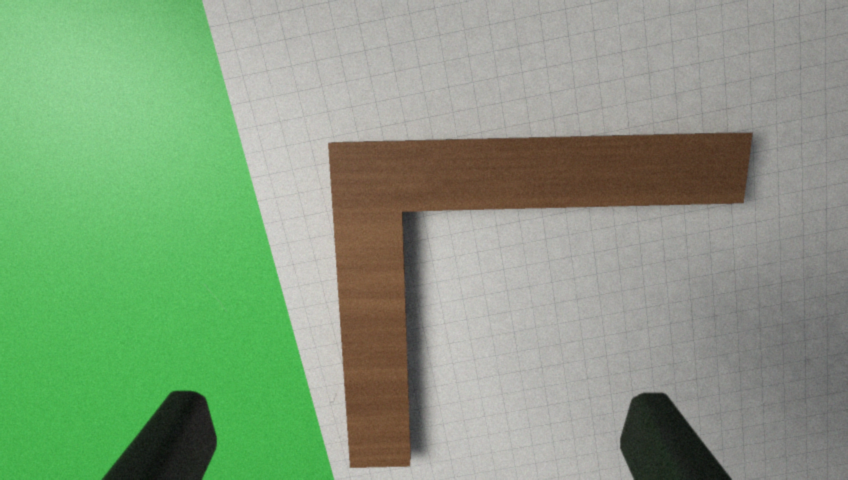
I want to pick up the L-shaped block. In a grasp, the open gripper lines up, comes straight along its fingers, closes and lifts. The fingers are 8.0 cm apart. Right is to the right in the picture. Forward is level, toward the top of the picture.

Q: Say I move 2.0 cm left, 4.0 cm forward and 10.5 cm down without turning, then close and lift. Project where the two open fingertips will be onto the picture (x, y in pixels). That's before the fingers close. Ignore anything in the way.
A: [263, 165] and [472, 167]

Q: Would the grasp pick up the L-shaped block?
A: No

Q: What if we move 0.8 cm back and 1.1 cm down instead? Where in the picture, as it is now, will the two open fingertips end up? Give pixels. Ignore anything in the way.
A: [236, 419] and [600, 420]

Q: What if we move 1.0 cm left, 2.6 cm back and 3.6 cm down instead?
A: [240, 425] and [529, 426]

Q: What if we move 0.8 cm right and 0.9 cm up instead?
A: [237, 447] and [689, 448]

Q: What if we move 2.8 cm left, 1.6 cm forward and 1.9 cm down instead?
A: [115, 304] and [473, 306]

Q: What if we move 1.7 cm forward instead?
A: [202, 337] and [633, 339]

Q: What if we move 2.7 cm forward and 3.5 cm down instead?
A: [259, 240] and [578, 242]

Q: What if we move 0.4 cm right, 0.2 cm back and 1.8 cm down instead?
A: [262, 381] and [609, 383]
